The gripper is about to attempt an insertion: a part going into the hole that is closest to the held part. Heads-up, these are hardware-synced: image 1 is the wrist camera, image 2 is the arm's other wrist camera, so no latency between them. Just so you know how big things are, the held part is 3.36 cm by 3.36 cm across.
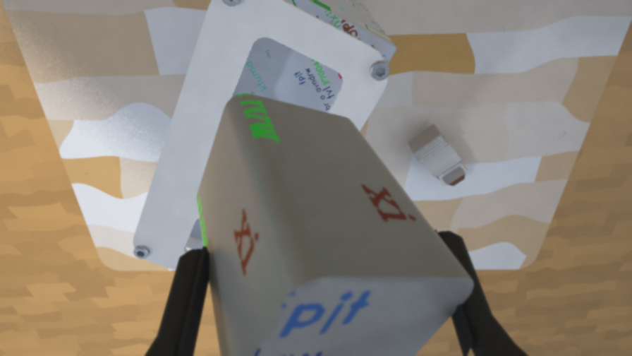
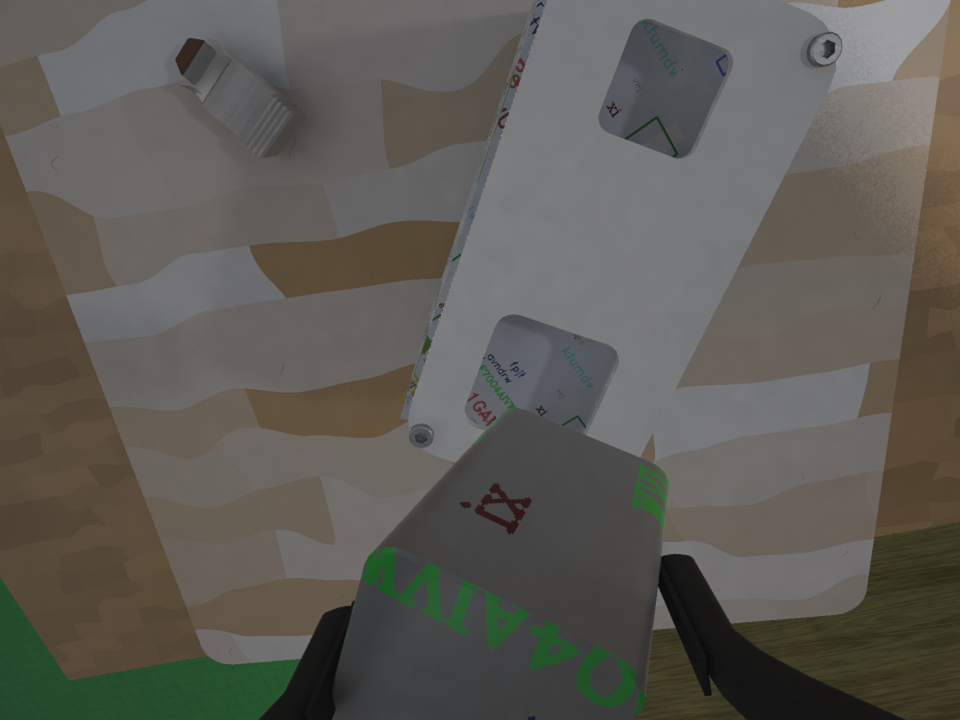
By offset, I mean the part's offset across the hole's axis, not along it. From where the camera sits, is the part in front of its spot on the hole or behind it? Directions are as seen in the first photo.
in front

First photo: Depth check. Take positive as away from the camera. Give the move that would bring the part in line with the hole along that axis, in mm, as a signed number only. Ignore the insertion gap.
+2.2

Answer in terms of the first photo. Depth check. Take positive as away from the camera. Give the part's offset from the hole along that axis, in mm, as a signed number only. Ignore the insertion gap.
-2.2

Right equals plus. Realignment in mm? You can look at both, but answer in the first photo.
-0.7 mm

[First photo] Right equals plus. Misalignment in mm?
0.7 mm

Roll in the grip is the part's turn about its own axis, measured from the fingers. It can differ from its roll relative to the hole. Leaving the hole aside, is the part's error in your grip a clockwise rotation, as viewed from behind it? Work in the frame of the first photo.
Yes

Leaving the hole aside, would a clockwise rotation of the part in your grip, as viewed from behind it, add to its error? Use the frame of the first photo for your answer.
Yes

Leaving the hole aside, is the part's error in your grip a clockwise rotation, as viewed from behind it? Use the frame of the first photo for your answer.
Yes

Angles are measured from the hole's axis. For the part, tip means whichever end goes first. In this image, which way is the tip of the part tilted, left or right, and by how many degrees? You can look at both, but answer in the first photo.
Left, 19 degrees

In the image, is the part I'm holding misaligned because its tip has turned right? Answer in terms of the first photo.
No

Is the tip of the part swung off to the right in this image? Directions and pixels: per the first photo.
No.

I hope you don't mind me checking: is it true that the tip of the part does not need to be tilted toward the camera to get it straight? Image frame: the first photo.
Yes

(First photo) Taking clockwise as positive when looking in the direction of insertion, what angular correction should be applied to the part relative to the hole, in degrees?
4°
